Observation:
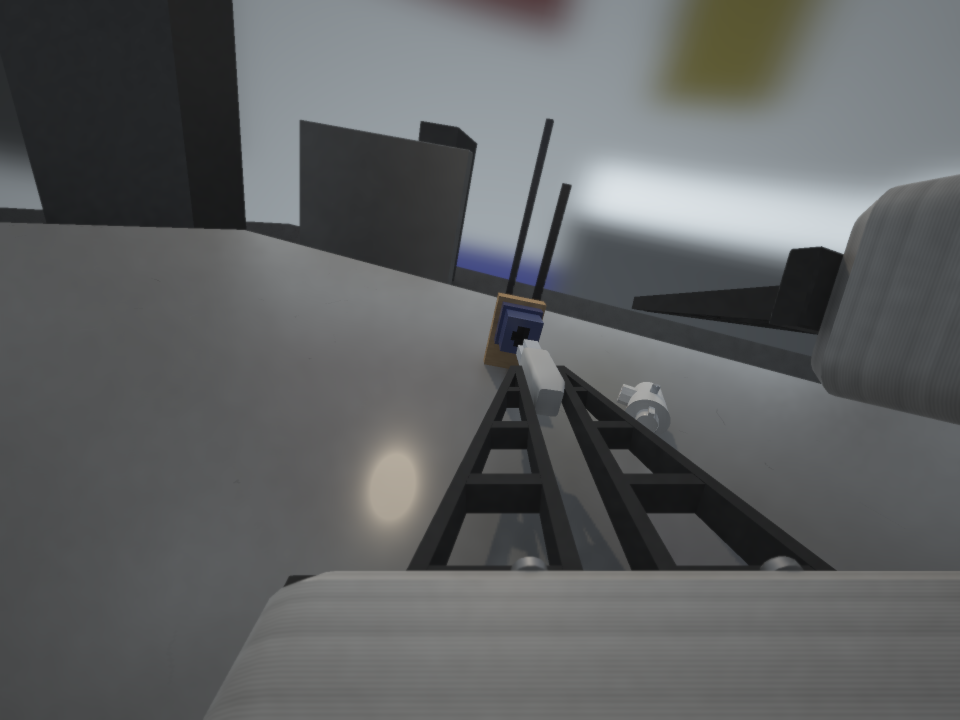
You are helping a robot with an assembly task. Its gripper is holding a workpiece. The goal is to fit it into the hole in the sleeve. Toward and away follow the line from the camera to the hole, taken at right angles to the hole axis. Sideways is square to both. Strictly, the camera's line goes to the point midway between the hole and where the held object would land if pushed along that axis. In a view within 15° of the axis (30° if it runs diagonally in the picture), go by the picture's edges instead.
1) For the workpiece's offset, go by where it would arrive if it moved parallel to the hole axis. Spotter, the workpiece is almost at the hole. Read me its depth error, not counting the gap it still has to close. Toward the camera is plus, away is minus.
+1.3 mm

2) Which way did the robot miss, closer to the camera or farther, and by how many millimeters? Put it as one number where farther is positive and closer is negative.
-1.3 mm

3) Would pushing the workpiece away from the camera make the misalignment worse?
No
